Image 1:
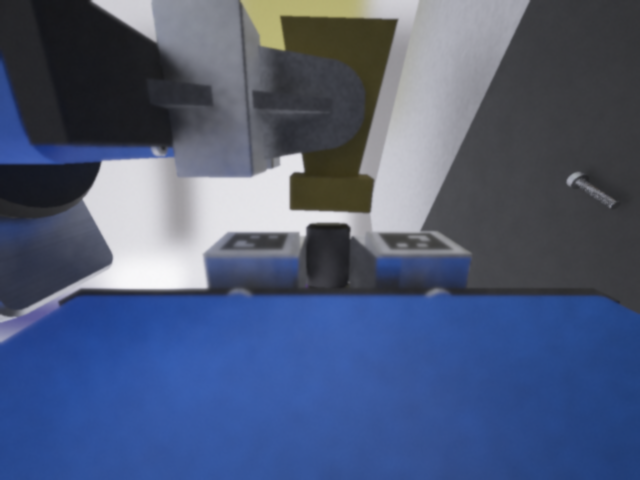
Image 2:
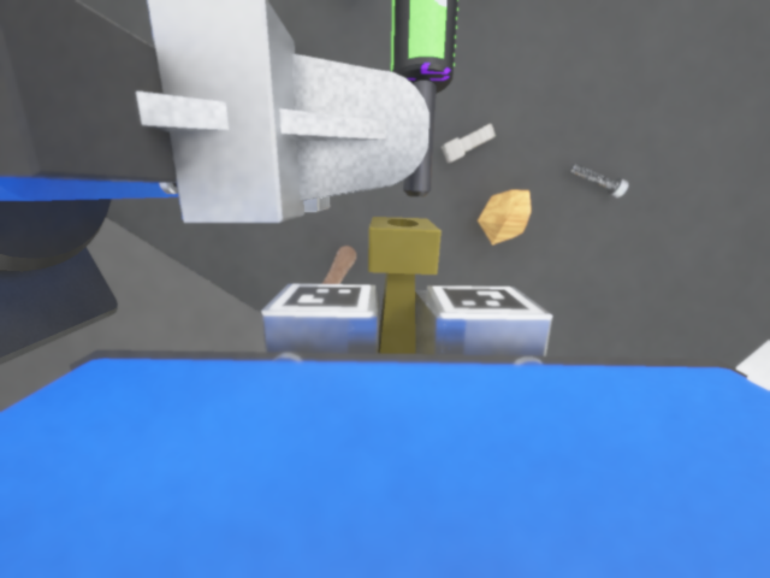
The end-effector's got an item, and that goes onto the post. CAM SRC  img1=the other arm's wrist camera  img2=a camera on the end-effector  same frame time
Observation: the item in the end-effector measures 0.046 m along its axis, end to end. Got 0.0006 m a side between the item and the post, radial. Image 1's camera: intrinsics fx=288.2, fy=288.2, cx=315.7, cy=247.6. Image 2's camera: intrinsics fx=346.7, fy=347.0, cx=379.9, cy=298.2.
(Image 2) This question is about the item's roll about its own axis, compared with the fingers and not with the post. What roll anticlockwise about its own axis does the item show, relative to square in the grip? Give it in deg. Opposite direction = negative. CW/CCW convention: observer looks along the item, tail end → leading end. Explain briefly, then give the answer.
Across its leading end, its midline runs from (370, 221) to (434, 223)
Square in the fingers, that would run from (370, 221) to (434, 223)
So it's rolled about 0°
=> 0
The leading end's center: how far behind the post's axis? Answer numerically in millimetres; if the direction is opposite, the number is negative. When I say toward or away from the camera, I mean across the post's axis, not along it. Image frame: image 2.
0.0
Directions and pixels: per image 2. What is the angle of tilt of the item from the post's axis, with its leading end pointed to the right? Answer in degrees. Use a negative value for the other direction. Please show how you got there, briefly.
Leading end at (402, 222)
30 mm back along its center line: (395, 338)
If it were straight, that would be at (398, 339)
The difference has a component of 3.0 px to the left
At about 3.81 px/mm, that's 3.0 / 3.81 = 0.8 mm
Its tail end leans asin(0.8 / 30) = 2° that way, so its leading end points to the right
=> 2
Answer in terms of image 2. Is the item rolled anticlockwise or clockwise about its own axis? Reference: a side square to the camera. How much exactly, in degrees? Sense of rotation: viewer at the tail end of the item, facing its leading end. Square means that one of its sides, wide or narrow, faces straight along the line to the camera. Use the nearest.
clockwise, 3°
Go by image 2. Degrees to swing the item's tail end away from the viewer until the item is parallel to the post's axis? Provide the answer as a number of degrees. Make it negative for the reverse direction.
-2
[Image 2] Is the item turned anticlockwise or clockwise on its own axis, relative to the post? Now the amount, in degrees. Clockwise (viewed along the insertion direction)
clockwise, 1°
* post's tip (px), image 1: (328, 223)
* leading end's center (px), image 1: (329, 206)
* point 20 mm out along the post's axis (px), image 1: (329, 157)
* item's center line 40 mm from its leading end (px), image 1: (336, 52)
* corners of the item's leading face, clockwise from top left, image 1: (293, 200), (364, 203), (371, 213), (288, 210)
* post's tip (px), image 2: (416, 196)
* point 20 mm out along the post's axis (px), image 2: (412, 280)
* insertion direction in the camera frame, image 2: [0.01, -0.96, -0.30]
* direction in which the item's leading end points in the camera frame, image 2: [0.04, -0.95, -0.32]
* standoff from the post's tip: 5.9 mm
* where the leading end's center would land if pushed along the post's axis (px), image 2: (403, 196)
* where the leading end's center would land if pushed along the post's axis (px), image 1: (329, 225)
